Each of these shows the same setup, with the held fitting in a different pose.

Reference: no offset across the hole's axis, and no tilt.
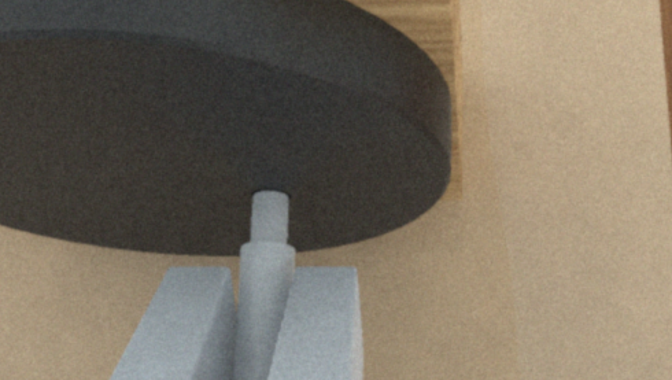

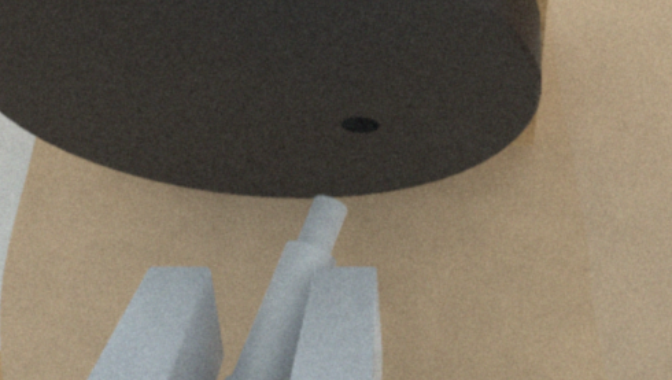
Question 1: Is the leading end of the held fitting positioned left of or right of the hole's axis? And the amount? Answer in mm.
left, 4 mm

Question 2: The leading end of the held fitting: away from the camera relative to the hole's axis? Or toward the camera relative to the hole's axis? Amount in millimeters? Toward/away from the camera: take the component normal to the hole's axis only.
away, 1 mm
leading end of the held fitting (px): (331, 203)
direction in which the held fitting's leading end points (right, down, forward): [0.32, -0.91, 0.28]
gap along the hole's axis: 12 mm

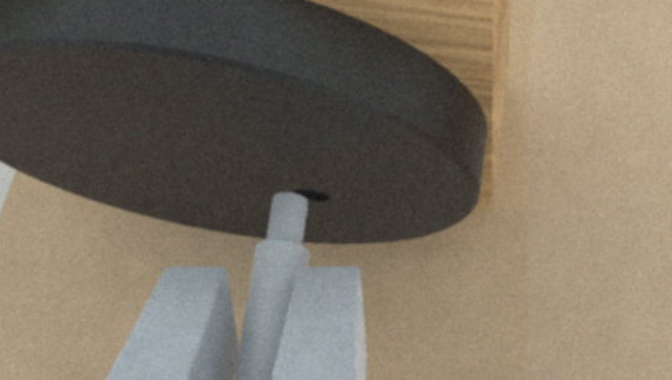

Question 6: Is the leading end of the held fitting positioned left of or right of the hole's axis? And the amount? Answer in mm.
left, 3 mm

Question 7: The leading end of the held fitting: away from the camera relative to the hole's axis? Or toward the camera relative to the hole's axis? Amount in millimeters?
toward, 10 mm
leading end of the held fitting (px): (290, 199)
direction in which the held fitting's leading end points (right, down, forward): [0.08, -0.94, 0.34]
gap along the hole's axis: 4 mm

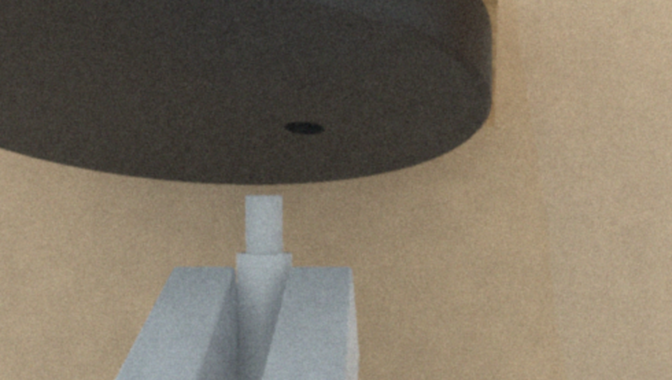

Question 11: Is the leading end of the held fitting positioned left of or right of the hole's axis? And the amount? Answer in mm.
left, 5 mm

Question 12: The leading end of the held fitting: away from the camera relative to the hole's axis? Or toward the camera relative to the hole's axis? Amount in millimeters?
away, 1 mm
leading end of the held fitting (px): (263, 195)
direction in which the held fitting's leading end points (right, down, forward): [0.01, -1.00, -0.09]
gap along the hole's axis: 10 mm

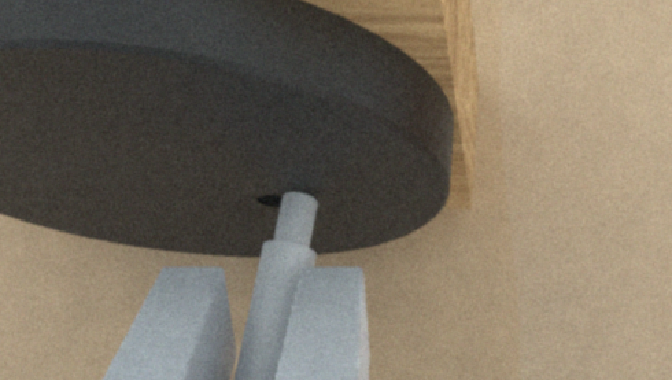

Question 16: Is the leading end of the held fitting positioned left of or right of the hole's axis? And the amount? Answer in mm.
right, 4 mm

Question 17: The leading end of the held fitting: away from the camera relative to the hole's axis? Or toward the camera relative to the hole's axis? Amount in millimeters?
toward, 4 mm
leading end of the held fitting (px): (300, 198)
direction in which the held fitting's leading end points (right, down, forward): [0.15, -0.94, 0.29]
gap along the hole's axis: 0 mm

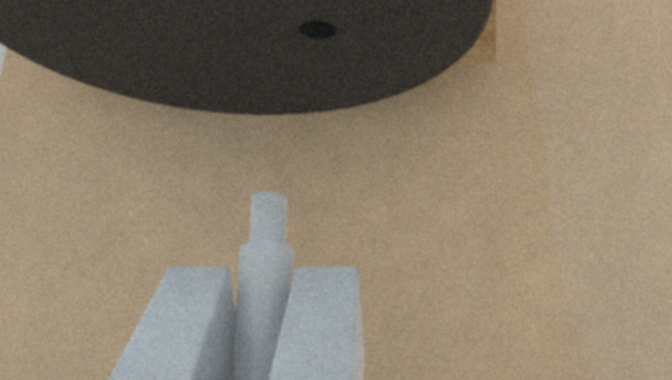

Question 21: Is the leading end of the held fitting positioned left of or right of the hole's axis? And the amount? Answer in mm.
left, 6 mm

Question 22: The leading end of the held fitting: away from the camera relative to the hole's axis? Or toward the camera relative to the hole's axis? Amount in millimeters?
away, 3 mm
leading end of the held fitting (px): (269, 197)
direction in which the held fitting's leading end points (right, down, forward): [-0.01, -0.96, 0.29]
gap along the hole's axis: 26 mm
